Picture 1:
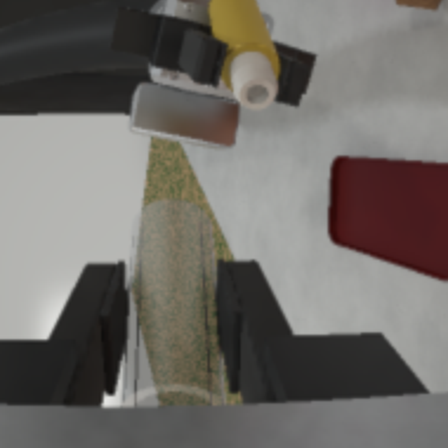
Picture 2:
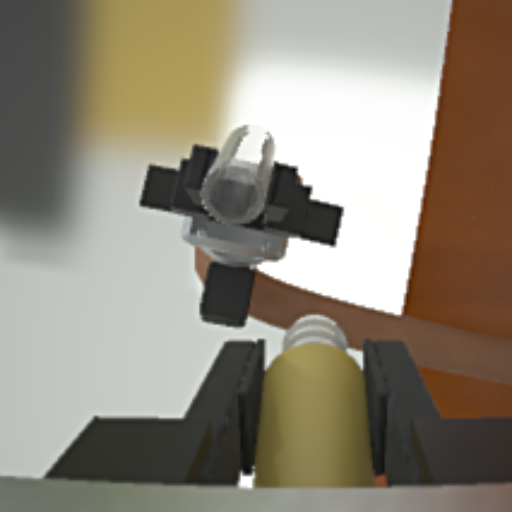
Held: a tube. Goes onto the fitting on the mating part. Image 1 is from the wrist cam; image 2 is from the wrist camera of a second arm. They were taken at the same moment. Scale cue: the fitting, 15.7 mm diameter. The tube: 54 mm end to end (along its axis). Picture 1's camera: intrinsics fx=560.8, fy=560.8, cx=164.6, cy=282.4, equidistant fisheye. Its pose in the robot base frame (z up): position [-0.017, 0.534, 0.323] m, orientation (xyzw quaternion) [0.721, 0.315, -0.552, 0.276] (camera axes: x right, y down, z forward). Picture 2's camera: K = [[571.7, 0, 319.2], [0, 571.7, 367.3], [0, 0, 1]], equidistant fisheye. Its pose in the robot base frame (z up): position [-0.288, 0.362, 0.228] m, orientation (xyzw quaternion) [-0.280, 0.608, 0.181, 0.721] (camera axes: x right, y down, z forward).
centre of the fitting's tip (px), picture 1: (257, 94)
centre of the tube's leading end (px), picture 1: (171, 229)
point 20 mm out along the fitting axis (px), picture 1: (265, 126)
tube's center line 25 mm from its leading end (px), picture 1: (172, 302)
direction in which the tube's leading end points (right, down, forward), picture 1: [0.00, -0.75, 0.66]
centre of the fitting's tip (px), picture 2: (314, 335)
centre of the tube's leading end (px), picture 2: (233, 196)
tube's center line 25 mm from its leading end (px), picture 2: (242, 171)
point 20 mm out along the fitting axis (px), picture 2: (315, 293)
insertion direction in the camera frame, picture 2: [0.00, 0.63, -0.78]
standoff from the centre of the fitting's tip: 59.4 mm
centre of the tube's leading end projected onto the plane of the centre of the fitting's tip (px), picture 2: (201, 288)
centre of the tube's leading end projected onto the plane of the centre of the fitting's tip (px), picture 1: (170, 111)
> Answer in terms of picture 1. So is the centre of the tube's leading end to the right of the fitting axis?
no
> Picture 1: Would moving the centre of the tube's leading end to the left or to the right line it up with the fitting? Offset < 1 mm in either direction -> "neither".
right
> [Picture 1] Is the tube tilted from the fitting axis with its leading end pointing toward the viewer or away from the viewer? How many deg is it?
0 deg
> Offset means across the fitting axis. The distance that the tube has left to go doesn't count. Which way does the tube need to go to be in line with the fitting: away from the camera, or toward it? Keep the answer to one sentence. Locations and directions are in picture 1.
It needs to go toward the camera.
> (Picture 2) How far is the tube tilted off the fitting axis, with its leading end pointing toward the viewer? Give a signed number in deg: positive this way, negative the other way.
0
